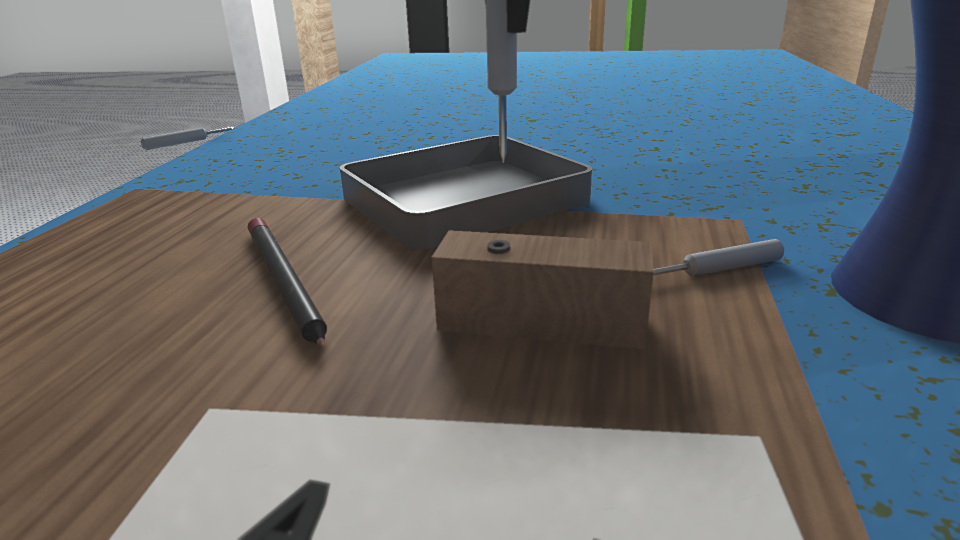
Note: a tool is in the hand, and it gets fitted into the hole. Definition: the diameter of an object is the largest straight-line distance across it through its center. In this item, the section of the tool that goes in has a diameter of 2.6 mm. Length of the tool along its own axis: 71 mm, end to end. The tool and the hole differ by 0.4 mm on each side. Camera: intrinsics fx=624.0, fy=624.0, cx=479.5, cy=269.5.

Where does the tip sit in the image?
(503, 163)

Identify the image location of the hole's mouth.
(498, 244)

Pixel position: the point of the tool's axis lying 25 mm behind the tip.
(502, 87)

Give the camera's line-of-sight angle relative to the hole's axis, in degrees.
66°

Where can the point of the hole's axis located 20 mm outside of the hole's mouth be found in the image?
(497, 191)

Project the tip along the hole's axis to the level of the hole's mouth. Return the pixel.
(504, 243)

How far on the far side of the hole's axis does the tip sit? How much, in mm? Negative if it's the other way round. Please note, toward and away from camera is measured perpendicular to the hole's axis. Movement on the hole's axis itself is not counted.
1.0

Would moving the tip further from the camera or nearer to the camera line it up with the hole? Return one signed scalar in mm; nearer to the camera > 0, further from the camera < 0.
1.0

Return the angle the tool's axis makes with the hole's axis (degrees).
0°
